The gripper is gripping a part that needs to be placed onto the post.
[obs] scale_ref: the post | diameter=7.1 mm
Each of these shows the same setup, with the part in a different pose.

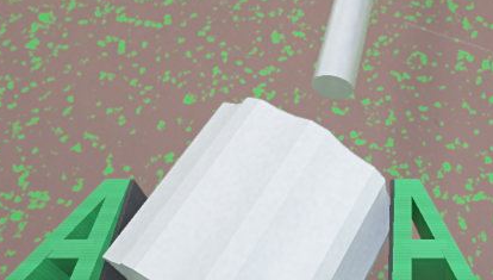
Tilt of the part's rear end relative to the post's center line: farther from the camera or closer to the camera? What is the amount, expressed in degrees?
farther, 6°

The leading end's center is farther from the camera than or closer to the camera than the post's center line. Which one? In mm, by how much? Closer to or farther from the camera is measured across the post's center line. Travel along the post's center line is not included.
closer, 4 mm

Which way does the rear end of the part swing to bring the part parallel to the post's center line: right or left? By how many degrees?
right, 19°
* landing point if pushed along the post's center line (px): (330, 74)

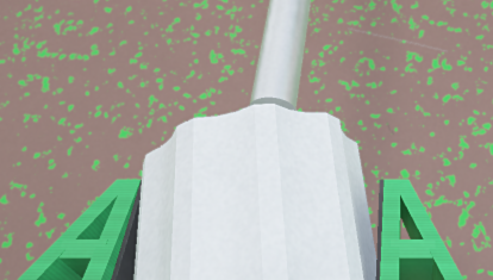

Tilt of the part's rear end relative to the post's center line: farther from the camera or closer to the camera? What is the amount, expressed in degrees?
closer, 4°

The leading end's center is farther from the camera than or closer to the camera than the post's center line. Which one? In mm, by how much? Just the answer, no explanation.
0 mm

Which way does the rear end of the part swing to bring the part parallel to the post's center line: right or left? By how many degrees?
left, 11°
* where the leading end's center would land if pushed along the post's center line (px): (263, 109)

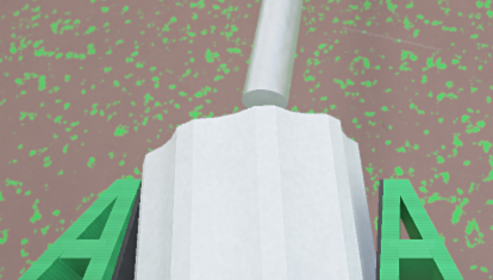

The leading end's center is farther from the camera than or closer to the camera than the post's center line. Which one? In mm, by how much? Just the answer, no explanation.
0 mm

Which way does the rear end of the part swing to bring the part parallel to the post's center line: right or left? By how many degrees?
left, 11°
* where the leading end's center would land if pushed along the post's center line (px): (265, 102)
